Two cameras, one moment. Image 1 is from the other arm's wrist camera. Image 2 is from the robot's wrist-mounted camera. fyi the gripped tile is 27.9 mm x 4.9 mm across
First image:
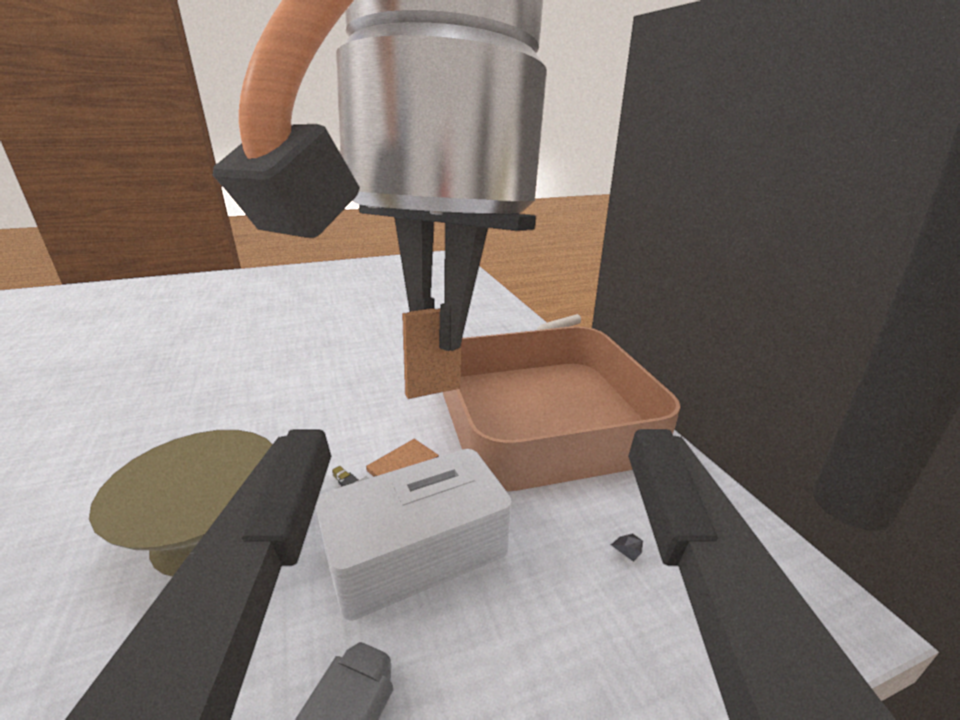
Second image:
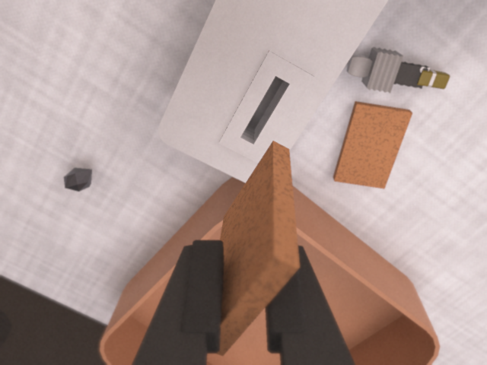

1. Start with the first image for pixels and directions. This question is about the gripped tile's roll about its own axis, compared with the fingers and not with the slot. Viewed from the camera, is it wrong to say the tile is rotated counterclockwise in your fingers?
Yes
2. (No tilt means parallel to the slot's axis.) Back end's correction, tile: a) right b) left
b
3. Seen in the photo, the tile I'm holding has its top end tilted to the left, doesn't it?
No
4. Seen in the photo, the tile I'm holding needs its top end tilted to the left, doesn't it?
Yes
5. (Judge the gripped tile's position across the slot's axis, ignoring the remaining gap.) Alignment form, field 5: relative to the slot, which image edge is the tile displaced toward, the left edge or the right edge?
Right edge
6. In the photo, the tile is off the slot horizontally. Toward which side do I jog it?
The left side
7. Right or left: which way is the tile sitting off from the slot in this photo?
right
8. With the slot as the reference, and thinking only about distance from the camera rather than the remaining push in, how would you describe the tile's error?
Closer to the camera than the target
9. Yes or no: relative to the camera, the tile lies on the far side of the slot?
No
